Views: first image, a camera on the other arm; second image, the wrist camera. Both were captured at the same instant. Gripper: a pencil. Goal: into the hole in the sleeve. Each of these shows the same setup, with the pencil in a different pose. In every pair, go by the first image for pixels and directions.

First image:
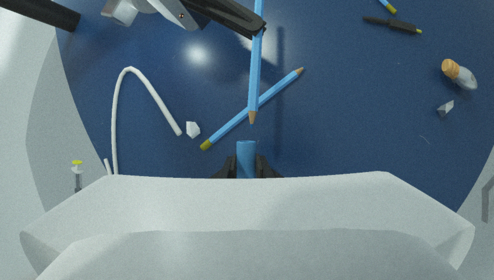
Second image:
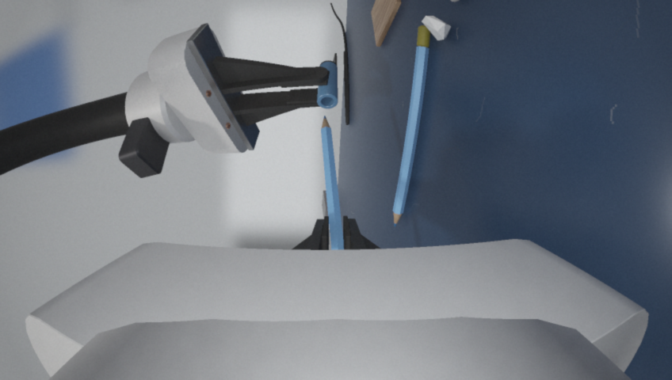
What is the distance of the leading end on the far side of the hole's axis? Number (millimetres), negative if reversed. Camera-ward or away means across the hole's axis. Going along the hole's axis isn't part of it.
-2.1
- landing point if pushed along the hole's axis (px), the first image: (251, 141)
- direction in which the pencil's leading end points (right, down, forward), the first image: [-0.07, 1.00, 0.01]

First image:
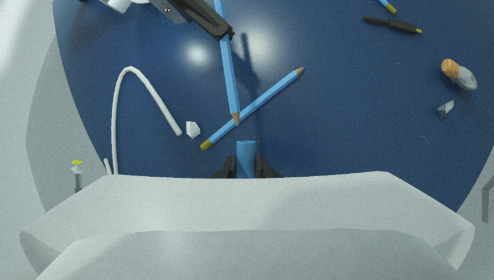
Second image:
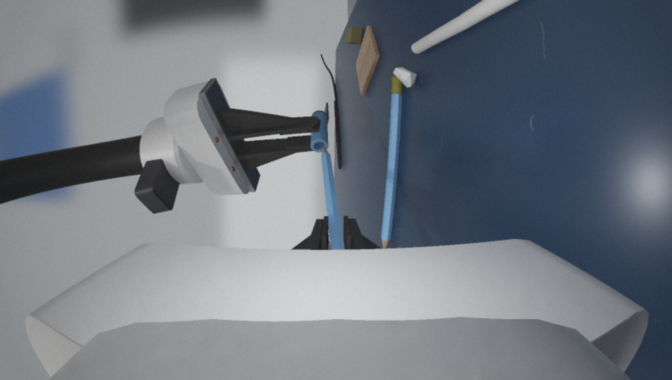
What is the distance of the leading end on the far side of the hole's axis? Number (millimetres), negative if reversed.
4.6
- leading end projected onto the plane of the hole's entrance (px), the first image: (238, 140)
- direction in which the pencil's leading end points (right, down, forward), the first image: [0.16, 0.99, 0.02]

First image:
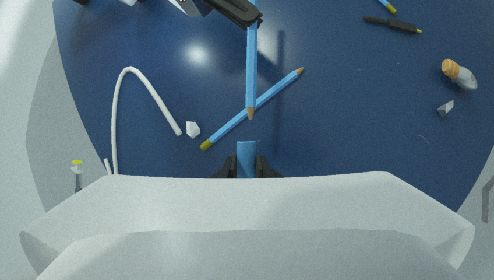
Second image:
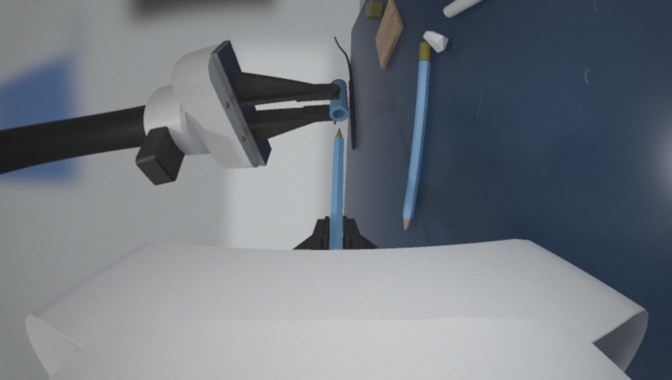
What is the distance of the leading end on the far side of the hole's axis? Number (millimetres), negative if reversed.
-0.5
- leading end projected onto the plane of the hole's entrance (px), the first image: (250, 141)
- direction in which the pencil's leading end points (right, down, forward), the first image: [-0.02, 0.99, 0.13]

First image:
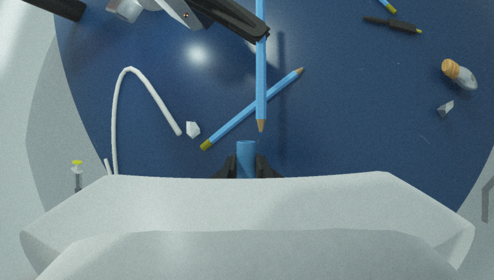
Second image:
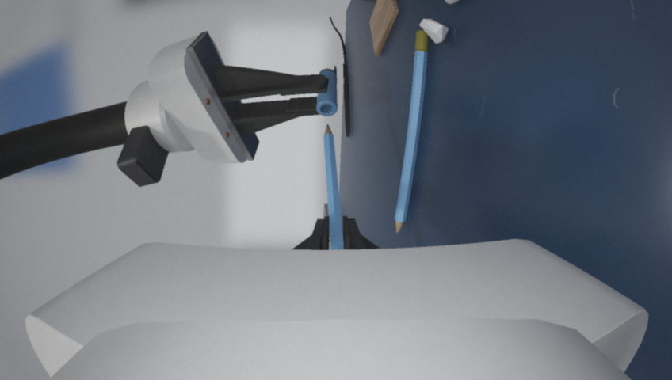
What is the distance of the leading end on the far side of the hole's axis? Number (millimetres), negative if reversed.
-0.6
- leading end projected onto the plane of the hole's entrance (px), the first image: (260, 141)
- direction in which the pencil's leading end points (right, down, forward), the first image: [-0.01, 1.00, 0.04]
